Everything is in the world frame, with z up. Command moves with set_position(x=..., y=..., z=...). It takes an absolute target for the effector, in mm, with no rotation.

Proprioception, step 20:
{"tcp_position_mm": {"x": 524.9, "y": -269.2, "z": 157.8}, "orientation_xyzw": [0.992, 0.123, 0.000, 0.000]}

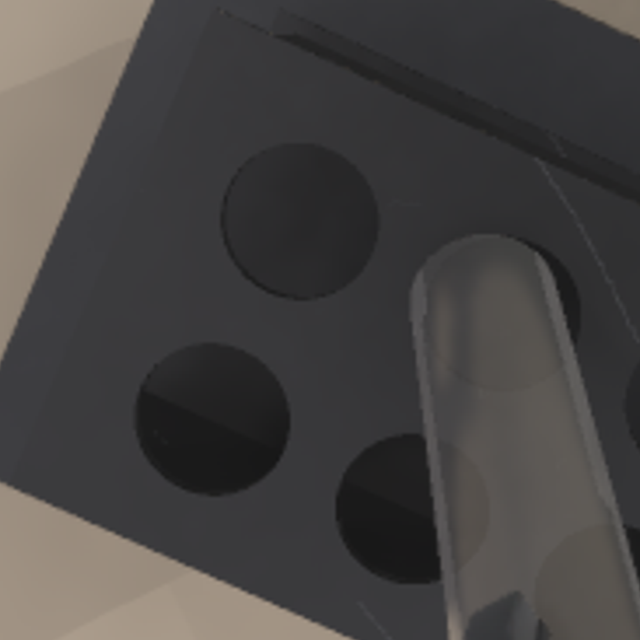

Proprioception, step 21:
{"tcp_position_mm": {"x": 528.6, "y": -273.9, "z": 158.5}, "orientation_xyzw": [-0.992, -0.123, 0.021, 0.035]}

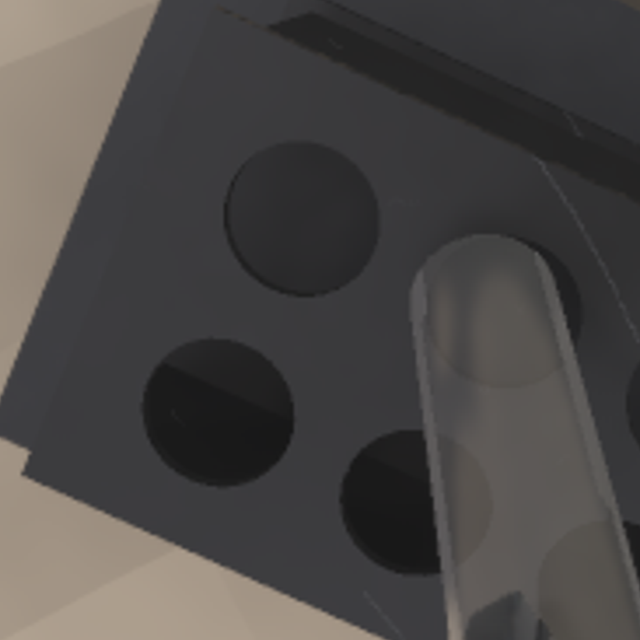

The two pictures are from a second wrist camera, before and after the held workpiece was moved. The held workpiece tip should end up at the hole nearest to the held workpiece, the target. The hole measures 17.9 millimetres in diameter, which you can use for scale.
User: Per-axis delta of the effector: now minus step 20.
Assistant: {"x": 3.7, "y": -4.7, "z": 0.7}

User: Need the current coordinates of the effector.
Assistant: {"x": 528.6, "y": -273.9, "z": 158.5}
